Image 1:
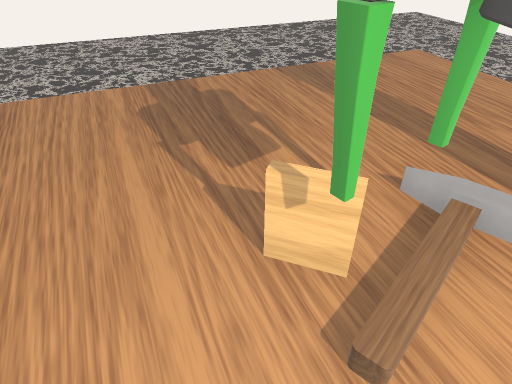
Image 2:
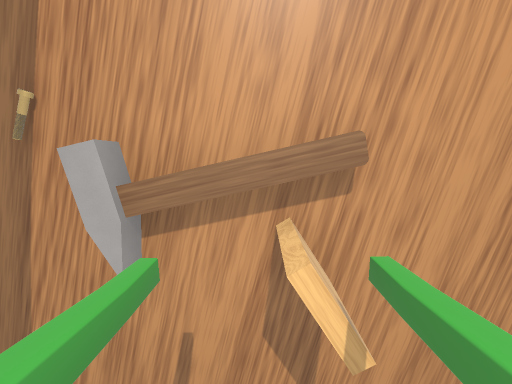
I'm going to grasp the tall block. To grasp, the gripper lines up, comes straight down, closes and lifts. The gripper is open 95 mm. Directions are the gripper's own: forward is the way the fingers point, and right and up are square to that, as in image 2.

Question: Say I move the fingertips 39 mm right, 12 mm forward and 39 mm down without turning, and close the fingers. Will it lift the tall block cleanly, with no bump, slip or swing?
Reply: Yes.
